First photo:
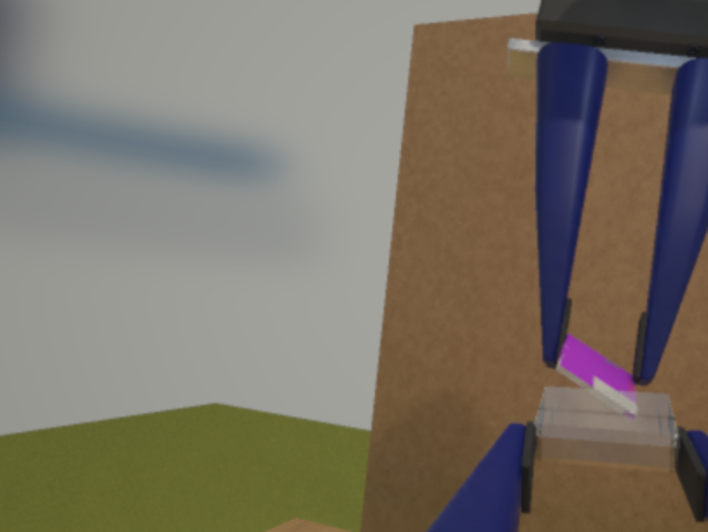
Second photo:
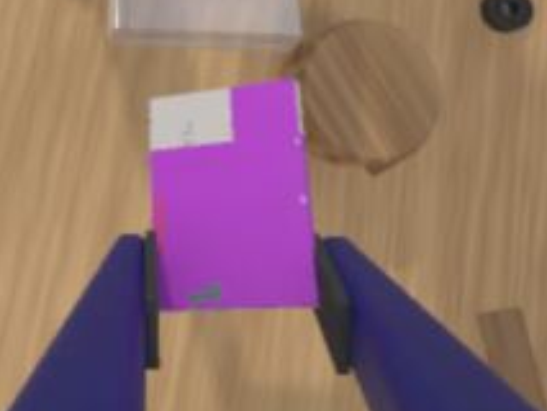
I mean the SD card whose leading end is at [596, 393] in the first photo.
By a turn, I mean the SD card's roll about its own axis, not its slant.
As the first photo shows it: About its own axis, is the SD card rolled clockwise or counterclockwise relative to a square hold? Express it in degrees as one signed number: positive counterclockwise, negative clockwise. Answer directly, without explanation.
-24
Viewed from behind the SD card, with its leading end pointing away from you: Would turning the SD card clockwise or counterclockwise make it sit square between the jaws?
clockwise
